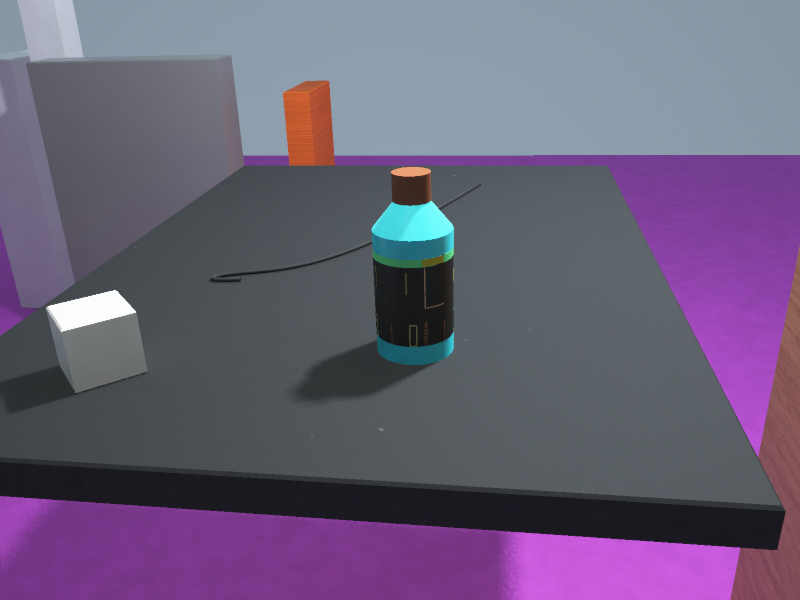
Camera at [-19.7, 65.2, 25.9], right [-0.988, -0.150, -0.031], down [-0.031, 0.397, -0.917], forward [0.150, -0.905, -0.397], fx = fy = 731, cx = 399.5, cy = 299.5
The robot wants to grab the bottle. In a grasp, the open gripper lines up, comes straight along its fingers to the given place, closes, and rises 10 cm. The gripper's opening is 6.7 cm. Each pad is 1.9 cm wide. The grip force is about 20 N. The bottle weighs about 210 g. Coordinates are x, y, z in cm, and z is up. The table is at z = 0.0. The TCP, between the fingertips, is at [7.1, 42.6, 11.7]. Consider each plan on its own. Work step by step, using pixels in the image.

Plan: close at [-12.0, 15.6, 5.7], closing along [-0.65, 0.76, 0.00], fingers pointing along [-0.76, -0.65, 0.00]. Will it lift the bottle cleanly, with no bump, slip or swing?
Open fingertips: [383, 268] and [431, 295]
Their height above the table: 5.7 cm
Way in: clear.
The fingers overlap it by 2.2 cm from their tips.
Width at the pads: 5.6 cm
Once gripped, the pads press on it about 15° from head-on.
Weight: about 210 g
Center of mass: [413, 278]
The pads can hold that.
Answer: Yes

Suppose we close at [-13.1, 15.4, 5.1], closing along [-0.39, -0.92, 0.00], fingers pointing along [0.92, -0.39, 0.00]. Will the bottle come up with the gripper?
Open fingertips: [397, 303] and [442, 273]
Their height above the table: 5.1 cm
Way in: clear.
The fingers overlap it by 2.3 cm from their tips.
Width at the pads: 5.7 cm
Once gripped, the pads press on it about 10° from head-on.
Weight: about 210 g
Center of mass: [413, 278]
The pads can hold that.
Answer: Yes.

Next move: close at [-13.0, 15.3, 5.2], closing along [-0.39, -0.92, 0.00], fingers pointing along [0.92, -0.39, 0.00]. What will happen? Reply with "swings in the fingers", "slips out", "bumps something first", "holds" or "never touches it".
Open fingertips: [396, 302] and [441, 271]
Their height above the table: 5.2 cm
Way in: clear.
The fingers overlap it by 2.4 cm from their tips.
Width at the pads: 5.7 cm
Once gripped, the pads press on it about 10° from head-on.
Weight: about 210 g
Center of mass: [413, 278]
The pads can hold that.
Answer: holds

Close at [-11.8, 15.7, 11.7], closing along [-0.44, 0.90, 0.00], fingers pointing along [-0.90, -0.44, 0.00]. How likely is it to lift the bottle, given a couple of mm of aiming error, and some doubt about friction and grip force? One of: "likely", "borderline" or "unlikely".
Open fingertips: [387, 191] and [415, 215]
Their height above the table: 11.7 cm
Way in: clear.
The fingers overlap it by 1.1 cm from their tips.
They meet a corner or a slope.
That's too steep for friction to hold.
Answer: unlikely

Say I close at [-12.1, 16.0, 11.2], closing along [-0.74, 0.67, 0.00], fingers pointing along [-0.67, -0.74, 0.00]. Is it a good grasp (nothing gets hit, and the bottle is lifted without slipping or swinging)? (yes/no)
Open fingertips: [375, 201] and [435, 220]
Their height above the table: 11.2 cm
Way in: clear.
The fingers overlap it by 1.5 cm from their tips.
They meet a corner or a slope.
That's too steep for friction to hold.
Answer: no

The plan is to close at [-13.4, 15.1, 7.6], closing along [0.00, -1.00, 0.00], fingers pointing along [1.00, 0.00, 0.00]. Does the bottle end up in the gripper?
Open fingertips: [419, 270] and [430, 239]
Their height above the table: 7.6 cm
Way in: clear.
The fingers overlap it by 2.1 cm from their tips.
Width at the pads: 5.5 cm
Once gripped, the pads press on it about 20° from head-on.
Weight: about 210 g
Center of mass: [413, 278]
The pads can hold that.
Answer: Yes

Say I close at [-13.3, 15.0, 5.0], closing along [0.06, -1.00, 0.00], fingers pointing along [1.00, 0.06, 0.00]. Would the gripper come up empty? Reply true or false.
Open fingertips: [421, 305] and [427, 270]
Their height above the table: 5.0 cm
Way in: clear.
The fingers overlap it by 2.2 cm from their tips.
Width at the pads: 5.5 cm
Once gripped, the pads press on it about 15° from head-on.
Weight: about 210 g
Center of mass: [413, 278]
The pads can hold that.
Answer: false
